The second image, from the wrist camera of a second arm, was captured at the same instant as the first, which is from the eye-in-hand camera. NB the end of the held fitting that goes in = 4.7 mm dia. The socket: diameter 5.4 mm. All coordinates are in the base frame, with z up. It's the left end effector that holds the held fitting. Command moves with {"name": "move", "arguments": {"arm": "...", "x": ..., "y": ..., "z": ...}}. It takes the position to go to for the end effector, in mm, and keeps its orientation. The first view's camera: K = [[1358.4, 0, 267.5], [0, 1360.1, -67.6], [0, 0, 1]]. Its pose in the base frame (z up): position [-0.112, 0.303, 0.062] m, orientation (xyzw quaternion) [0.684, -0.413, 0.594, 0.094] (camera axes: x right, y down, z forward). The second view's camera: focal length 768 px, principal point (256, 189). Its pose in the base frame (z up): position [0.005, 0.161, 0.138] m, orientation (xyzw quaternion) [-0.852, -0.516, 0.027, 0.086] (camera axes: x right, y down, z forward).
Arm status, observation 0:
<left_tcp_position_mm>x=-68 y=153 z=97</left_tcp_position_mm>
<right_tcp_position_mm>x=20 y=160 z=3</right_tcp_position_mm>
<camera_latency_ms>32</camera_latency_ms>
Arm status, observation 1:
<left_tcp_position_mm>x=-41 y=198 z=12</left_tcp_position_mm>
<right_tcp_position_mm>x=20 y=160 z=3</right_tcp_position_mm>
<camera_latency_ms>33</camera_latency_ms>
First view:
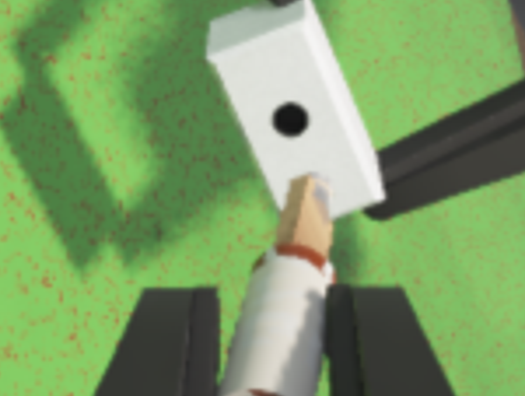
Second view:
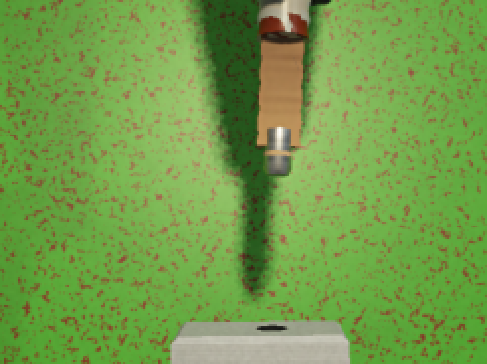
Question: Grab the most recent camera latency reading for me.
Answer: 33 ms
